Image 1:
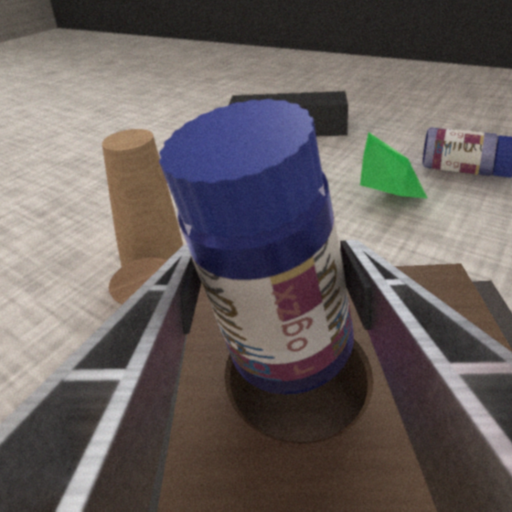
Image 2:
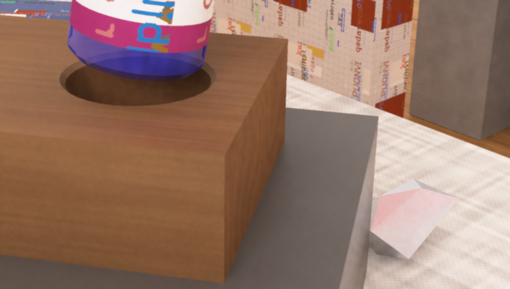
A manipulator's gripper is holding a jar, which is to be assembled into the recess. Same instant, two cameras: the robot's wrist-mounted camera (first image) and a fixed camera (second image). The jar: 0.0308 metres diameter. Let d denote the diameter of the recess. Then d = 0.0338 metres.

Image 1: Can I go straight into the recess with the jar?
Not yet. Swing the jar's top 8° right and 5° to the far side, pivoting on its leading end. Move the jar 0.0044 m to the near side. Then push it straight in.
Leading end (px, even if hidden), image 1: [291, 340]
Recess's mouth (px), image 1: [297, 370]
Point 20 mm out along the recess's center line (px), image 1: [294, 311]
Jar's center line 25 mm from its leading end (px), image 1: [271, 269]
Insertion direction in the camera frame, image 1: [0.09, 0.89, 0.46]
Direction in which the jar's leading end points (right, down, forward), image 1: [0.23, 0.83, 0.51]
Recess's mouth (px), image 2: [138, 76]
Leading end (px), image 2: [135, 59]
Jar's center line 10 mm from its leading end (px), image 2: [141, 17]
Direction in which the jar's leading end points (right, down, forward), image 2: [-0.18, 0.91, 0.37]
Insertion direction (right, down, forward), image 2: [-0.02, 0.91, 0.42]
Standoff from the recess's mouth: 0.0057 m
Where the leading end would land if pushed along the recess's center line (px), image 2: [136, 83]
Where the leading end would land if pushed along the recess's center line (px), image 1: [292, 355]
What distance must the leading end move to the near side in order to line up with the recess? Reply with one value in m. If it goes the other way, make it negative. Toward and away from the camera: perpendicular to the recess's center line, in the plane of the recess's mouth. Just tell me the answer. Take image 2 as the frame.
-0.0045
